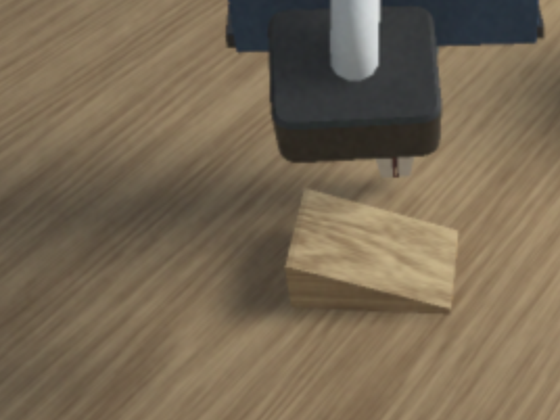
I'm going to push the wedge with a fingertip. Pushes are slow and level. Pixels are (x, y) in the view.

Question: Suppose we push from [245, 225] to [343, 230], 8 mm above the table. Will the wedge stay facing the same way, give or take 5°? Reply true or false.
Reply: false
